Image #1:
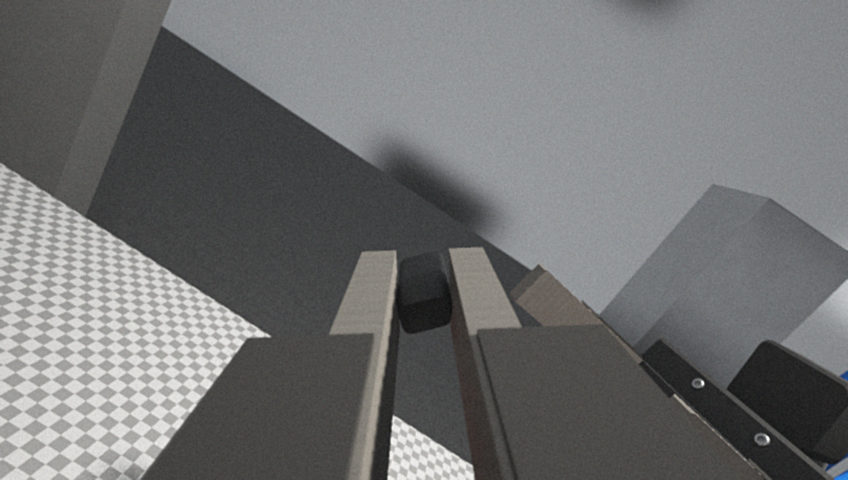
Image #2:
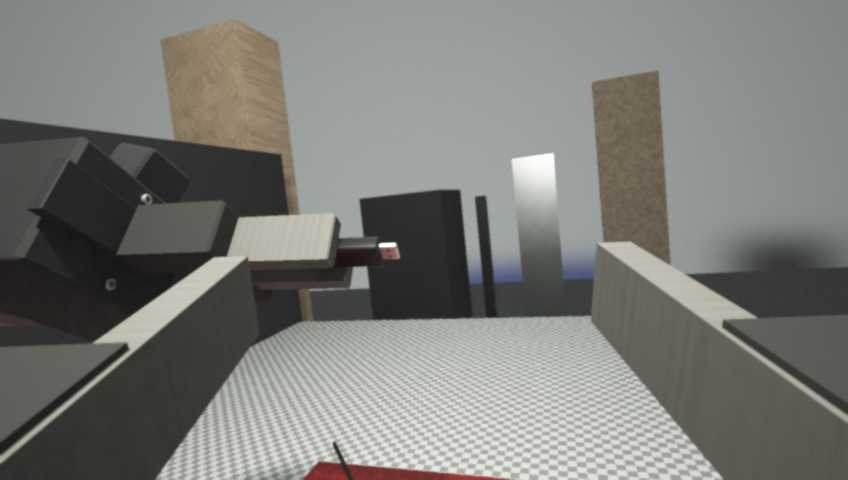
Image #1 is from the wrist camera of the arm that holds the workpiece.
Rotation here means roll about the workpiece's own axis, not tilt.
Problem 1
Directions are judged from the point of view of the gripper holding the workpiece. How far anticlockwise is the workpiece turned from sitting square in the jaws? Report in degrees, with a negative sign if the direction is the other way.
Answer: 13
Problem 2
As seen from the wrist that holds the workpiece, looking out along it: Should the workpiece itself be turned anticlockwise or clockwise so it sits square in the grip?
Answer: Clockwise
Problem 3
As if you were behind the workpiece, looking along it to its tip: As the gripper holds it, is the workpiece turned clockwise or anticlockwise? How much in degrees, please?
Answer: Anticlockwise, 13°
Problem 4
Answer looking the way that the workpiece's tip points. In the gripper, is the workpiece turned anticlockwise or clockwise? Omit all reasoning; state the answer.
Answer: Anticlockwise
